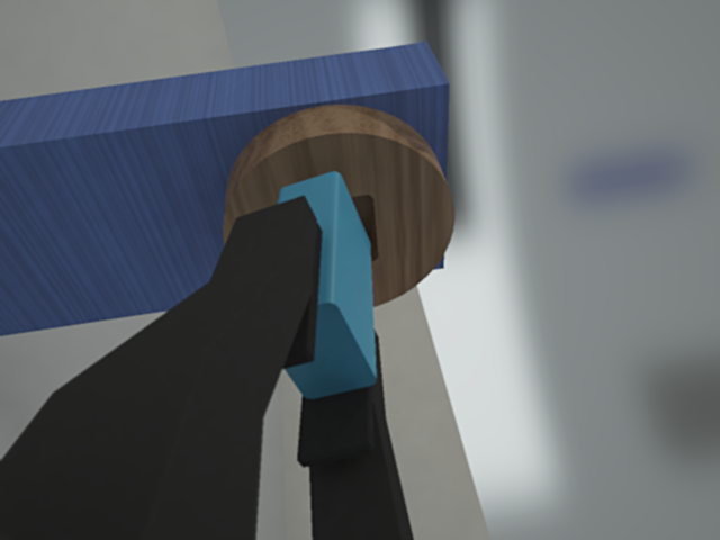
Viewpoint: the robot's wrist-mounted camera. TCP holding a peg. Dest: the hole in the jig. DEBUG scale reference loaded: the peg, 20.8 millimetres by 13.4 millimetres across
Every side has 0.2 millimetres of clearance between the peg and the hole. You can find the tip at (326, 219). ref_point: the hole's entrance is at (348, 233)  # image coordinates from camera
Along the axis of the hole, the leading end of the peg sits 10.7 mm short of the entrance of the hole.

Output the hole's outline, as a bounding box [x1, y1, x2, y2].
[313, 193, 379, 268]
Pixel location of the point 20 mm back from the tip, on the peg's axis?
(323, 282)
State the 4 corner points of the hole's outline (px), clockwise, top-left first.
(313, 202), (373, 193), (379, 260), (325, 268)
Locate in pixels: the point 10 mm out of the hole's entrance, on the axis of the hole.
(353, 260)
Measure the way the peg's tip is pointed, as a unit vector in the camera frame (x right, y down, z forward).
[-0.02, -0.65, 0.76]
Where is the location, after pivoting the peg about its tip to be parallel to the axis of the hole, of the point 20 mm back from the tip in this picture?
(335, 286)
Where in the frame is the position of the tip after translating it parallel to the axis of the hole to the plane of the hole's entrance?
(322, 190)
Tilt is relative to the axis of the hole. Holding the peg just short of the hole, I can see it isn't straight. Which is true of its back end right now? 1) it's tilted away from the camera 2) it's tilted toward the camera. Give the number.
2
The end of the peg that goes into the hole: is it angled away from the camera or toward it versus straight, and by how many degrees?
Away from the camera, 4°
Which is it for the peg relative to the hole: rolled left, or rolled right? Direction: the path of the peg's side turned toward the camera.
left
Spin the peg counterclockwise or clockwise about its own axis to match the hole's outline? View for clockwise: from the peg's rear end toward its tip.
clockwise
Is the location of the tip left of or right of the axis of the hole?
left
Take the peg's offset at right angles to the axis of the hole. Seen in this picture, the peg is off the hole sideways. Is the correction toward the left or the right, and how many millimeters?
Toward the right, 4.4 mm
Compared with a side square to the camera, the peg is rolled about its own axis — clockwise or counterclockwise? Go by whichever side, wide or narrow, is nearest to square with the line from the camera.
counterclockwise
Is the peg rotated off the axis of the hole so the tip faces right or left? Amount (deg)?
6° right
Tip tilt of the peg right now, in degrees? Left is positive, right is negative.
-6°
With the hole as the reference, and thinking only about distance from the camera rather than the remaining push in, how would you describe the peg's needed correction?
Further from the camera
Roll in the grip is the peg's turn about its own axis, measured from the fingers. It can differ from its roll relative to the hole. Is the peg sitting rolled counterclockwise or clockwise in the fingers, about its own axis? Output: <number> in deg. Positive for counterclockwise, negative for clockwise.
-1
